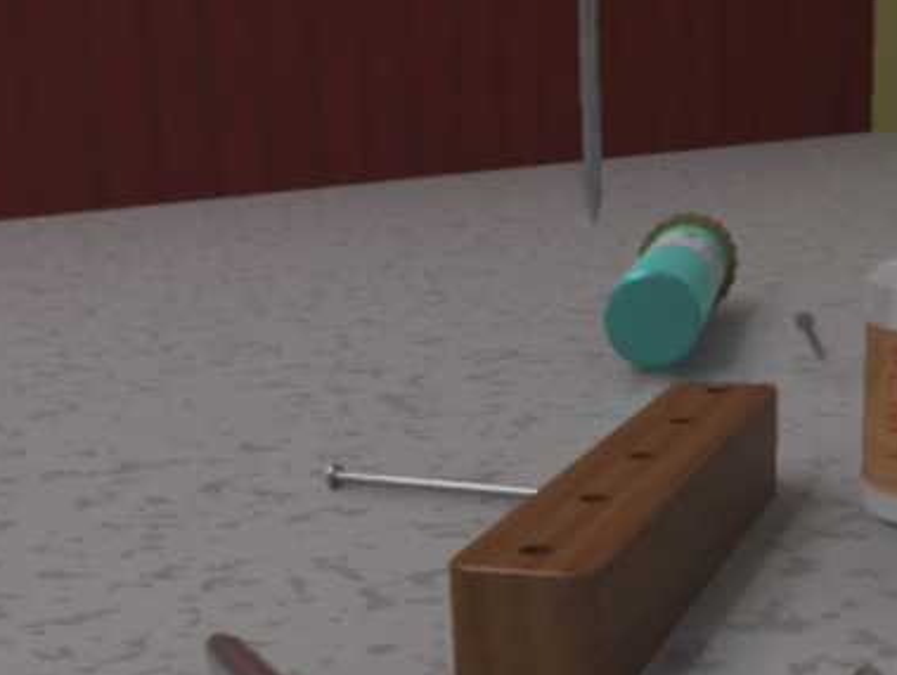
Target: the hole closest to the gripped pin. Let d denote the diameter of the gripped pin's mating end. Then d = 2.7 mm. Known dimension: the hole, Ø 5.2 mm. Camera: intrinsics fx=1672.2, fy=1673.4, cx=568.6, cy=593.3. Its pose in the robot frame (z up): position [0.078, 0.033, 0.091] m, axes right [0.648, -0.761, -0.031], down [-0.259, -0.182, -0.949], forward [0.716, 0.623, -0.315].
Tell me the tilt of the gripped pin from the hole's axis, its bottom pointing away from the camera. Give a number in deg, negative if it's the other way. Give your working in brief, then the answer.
If it were straight, the gripped pin would be seen about 84° from end-on
It's seen about 84° from end-on
Its tail end leans 84 - 84 = 0°
Answer: 0
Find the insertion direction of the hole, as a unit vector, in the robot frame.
[0.00, 0.00, -1.00]
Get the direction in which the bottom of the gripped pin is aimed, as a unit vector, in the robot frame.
[0.00, 0.00, -1.00]
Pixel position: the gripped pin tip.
(593, 224)
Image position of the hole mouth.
(594, 498)
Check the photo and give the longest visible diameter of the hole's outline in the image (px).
33 px
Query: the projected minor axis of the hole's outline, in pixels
9 px
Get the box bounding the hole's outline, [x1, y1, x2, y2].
[577, 494, 610, 502]
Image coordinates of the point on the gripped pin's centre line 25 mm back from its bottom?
(589, 47)
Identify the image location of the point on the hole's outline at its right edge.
(610, 497)
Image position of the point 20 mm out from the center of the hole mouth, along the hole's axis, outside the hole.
(590, 372)
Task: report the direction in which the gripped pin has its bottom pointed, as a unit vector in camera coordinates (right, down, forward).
[0.03, 0.95, 0.32]
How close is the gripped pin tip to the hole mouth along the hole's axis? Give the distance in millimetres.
42.2 mm
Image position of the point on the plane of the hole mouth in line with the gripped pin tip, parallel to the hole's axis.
(600, 498)
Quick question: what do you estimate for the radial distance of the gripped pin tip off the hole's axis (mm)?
1.0 mm
